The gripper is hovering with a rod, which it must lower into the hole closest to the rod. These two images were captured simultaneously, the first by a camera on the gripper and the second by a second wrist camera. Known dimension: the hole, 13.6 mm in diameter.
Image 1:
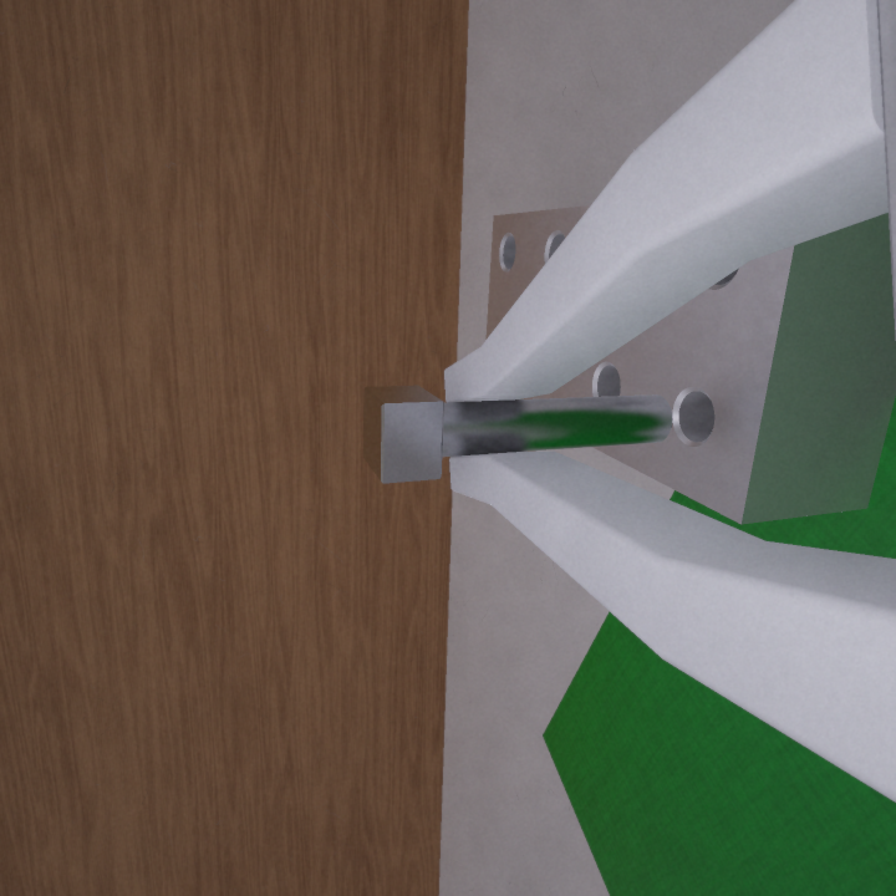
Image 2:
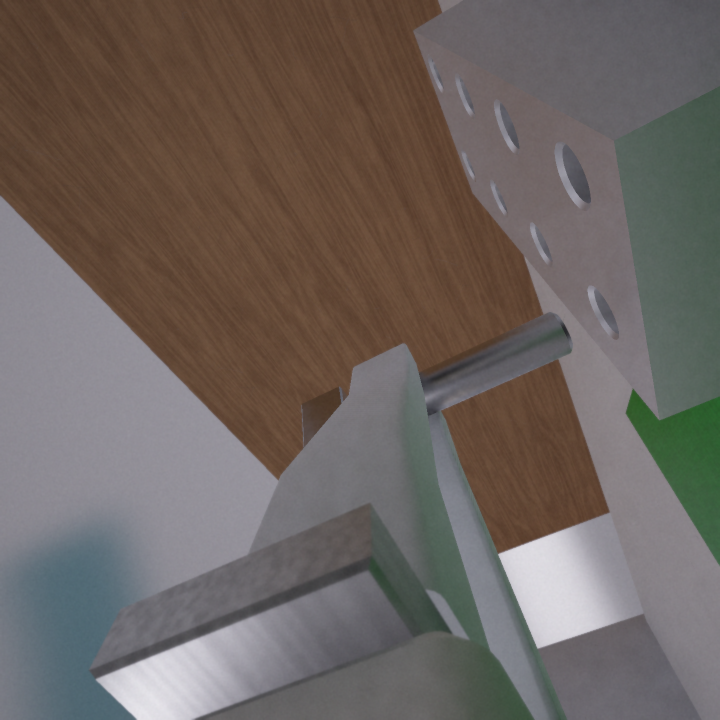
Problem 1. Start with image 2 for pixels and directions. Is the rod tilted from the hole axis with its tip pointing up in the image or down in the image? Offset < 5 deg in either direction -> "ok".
ok
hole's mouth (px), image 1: (692, 416)
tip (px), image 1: (659, 418)
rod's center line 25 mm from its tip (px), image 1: (575, 422)
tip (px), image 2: (563, 330)
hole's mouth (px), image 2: (602, 312)
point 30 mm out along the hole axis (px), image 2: (496, 360)
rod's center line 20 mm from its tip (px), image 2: (494, 362)
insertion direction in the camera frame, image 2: [0.89, -0.42, -0.19]
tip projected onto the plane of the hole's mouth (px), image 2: (603, 312)
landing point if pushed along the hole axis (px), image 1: (693, 416)
